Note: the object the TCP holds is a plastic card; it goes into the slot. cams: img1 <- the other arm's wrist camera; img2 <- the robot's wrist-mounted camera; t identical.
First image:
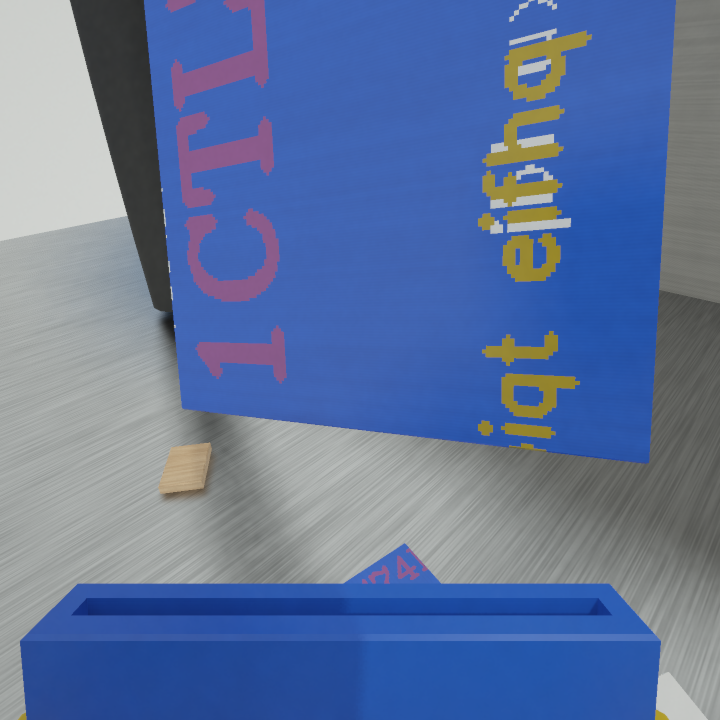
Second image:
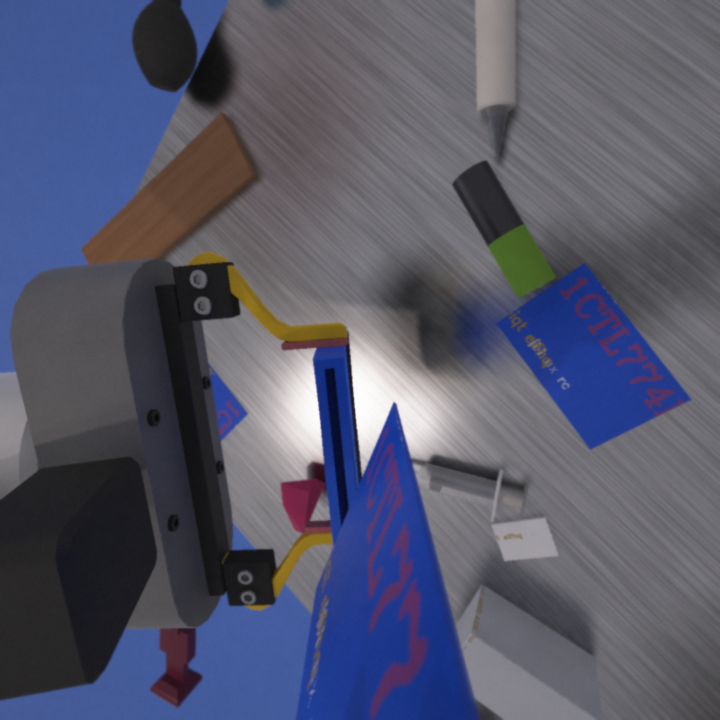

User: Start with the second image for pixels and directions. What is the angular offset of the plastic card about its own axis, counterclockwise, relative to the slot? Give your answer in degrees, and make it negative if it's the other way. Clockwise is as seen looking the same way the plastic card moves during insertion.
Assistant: -26

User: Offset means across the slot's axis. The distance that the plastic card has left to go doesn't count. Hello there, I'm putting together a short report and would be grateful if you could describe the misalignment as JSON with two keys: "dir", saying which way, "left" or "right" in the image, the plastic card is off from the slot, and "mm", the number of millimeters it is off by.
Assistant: {"dir": "right", "mm": 4.3}

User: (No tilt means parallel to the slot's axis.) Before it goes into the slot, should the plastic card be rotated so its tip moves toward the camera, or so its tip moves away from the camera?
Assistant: It should be rotated so its tip moves toward the camera.

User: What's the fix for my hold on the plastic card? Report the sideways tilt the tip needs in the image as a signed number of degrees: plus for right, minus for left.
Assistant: -2°

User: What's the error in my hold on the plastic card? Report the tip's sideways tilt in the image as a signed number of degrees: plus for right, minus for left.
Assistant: 2°

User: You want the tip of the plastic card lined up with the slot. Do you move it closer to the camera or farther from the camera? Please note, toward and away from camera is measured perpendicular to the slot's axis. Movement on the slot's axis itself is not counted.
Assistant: Closer

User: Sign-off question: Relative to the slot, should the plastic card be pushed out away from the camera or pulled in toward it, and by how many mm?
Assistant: In toward the camera, 1.6 mm

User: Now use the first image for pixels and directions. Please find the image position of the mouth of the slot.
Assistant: [342, 606]

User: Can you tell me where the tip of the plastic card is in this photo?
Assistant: [361, 429]

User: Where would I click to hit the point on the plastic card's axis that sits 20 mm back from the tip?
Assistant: [354, 245]

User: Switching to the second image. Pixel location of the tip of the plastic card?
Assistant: [354, 498]

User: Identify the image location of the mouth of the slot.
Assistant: [339, 461]

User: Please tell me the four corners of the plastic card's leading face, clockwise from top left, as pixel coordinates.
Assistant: [391, 406], [394, 407], [321, 584], [317, 583]

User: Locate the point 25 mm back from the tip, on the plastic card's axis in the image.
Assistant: [352, 560]

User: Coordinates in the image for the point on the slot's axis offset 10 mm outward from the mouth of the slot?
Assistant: [338, 477]

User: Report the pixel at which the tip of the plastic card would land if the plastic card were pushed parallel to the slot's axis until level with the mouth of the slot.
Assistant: [353, 466]

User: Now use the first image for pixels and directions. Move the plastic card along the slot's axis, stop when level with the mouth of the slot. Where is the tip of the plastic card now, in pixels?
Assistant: [361, 582]

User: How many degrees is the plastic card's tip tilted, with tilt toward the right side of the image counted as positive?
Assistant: 2°

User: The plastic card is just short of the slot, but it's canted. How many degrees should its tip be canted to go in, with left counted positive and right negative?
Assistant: +2°
